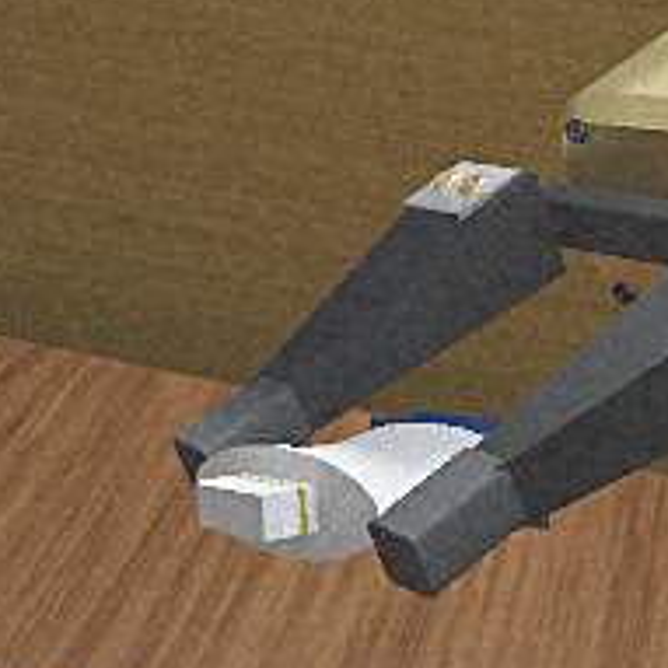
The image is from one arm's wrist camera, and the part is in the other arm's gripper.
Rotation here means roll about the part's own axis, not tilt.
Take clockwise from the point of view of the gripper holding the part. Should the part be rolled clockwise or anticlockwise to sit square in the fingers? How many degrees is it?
8° anticlockwise

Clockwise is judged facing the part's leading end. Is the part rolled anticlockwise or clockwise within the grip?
anticlockwise

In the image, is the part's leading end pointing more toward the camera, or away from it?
toward
